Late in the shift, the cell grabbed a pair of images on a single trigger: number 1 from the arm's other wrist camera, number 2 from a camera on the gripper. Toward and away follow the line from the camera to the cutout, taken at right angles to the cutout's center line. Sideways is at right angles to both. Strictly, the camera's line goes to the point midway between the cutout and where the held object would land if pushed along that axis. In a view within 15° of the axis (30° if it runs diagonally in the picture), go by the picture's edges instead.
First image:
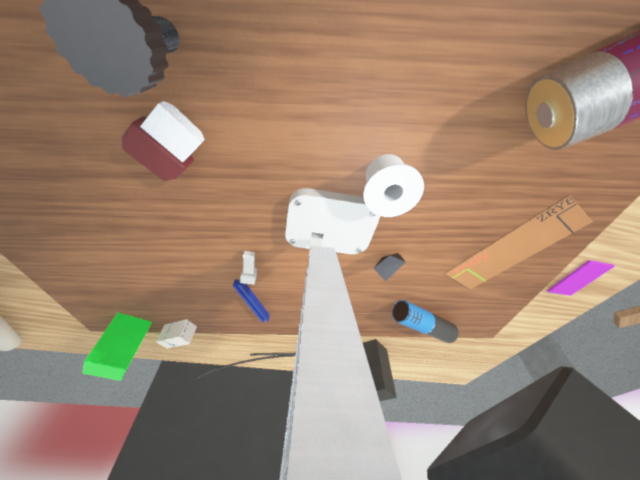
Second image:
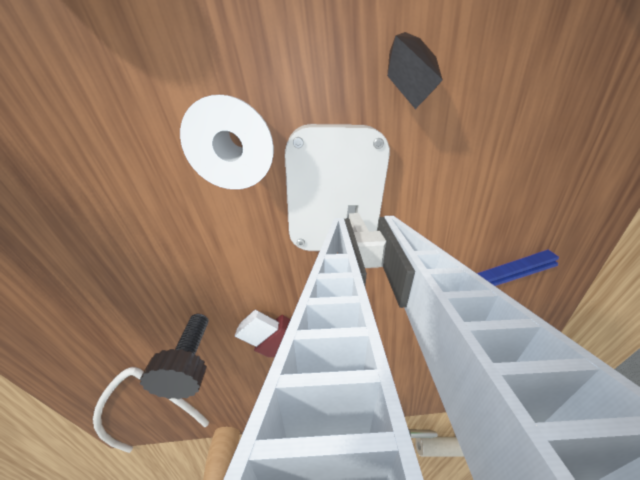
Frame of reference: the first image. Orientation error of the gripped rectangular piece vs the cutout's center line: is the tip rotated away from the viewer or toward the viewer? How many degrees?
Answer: Hard to tell from this view: somewhere between 21.0° toward and 8.0° away. I'd look again from closer, or from another side.

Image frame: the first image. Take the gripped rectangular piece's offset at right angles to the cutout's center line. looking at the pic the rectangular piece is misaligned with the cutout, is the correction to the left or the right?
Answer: to the right

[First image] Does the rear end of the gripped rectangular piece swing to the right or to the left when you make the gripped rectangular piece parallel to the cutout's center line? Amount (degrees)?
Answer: Unclear from this view: probably between 12.0° left and 19.0° right. A closer look or another angle would help.
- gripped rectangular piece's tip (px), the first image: (315, 240)
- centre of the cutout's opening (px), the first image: (316, 236)
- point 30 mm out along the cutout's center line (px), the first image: (316, 269)
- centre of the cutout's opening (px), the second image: (352, 213)
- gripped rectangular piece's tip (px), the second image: (353, 220)
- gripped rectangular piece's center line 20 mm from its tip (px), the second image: (363, 242)
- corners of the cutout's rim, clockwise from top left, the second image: (348, 205), (358, 205), (356, 221), (347, 221)
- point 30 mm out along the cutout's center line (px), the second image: (365, 250)
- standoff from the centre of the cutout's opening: 5 mm
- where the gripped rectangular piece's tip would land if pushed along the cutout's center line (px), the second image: (351, 215)
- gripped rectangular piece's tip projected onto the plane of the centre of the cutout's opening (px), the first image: (315, 235)

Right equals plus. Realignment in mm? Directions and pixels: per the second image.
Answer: 1 mm

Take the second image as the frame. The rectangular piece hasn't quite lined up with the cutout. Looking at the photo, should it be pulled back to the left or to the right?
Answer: It should be pulled back to the right.
